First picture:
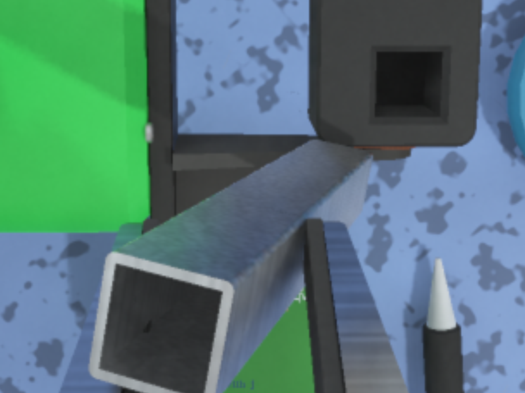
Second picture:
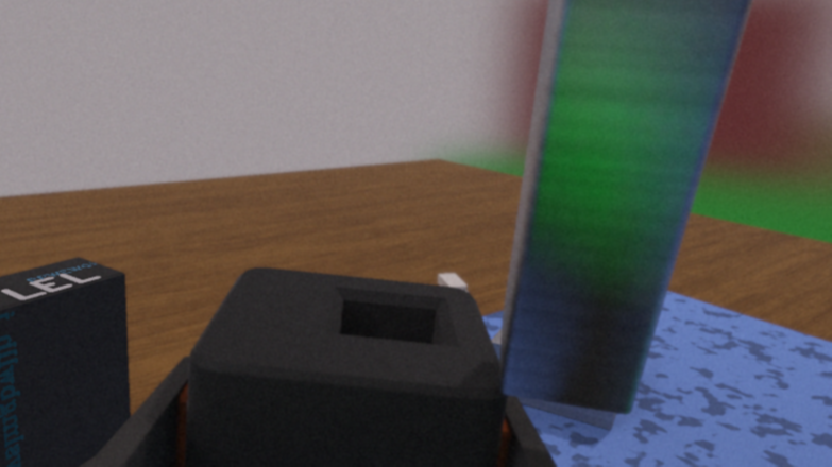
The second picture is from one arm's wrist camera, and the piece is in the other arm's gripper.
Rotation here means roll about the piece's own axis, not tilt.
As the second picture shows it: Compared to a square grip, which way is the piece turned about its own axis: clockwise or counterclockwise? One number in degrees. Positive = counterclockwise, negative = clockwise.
-11
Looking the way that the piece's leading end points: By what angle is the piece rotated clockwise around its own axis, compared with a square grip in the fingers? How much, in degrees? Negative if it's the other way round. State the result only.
11
